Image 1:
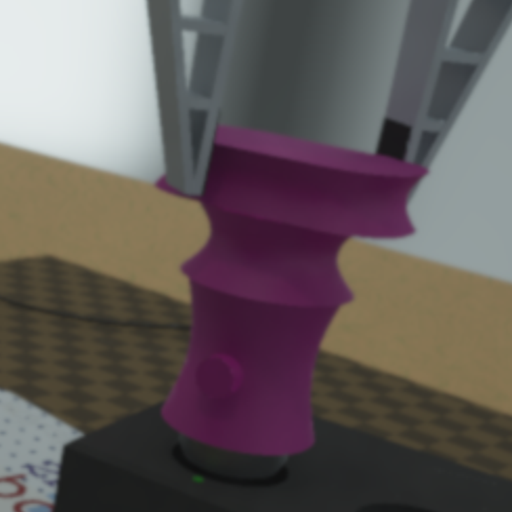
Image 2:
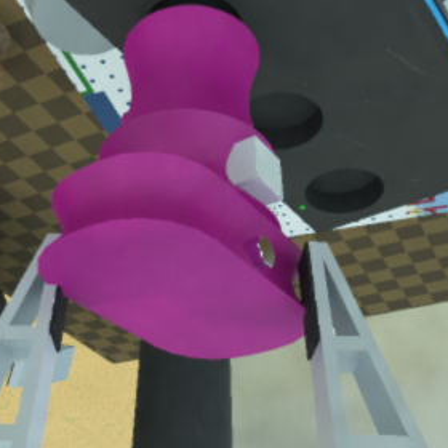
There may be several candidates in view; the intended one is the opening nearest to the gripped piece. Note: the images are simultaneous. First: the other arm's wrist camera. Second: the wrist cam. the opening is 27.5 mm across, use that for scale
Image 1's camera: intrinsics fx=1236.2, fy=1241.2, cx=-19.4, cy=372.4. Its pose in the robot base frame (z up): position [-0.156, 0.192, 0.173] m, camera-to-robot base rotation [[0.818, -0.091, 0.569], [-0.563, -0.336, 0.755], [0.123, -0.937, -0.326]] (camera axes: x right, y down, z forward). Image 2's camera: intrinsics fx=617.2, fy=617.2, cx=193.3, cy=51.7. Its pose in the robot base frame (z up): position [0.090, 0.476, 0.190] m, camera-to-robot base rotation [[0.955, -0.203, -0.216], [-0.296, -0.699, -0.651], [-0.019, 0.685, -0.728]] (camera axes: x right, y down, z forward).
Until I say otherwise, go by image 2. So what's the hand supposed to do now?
It's lined up and straight, so push it straight in.
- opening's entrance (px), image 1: [230, 461]
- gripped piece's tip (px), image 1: [230, 458]
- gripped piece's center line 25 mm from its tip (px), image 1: [250, 357]
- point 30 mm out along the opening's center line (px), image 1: [254, 340]
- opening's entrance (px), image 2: [193, 32]
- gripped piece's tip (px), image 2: [191, 36]
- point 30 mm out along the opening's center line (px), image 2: [190, 117]
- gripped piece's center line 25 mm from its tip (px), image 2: [189, 105]
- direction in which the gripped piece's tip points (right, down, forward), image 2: [0.02, -0.69, 0.73]
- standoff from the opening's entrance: 1 mm
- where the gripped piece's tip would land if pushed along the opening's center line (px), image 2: [192, 33]
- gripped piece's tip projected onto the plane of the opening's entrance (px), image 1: [229, 462]
